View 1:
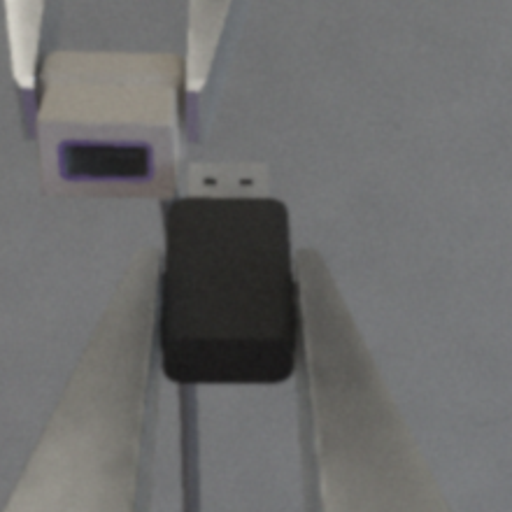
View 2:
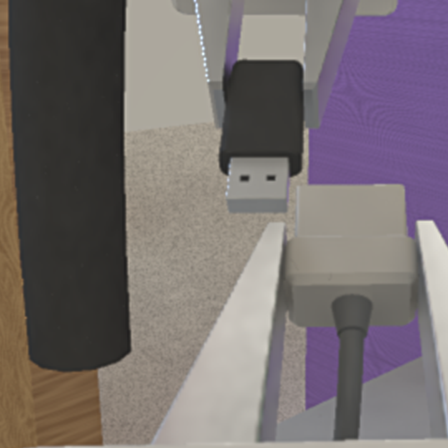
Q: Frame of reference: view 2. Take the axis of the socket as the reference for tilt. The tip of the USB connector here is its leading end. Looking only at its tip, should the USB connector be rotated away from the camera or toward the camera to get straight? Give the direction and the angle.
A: Away from the camera, 3.1°

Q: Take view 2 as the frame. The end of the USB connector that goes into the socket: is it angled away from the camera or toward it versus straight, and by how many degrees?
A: Toward the camera, 3.1°

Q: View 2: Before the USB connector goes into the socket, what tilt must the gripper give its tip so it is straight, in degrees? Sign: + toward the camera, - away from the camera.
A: -3.1°

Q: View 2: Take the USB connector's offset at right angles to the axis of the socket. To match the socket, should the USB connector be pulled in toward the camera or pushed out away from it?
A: Pulled in

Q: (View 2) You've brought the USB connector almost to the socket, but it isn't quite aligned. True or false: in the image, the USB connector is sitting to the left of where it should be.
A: True
